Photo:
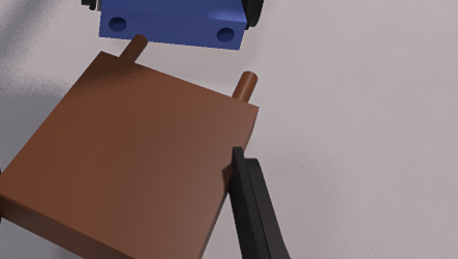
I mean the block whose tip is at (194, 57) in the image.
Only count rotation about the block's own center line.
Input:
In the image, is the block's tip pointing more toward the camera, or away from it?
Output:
Away

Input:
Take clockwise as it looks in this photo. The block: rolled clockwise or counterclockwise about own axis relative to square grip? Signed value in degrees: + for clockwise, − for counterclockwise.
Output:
4
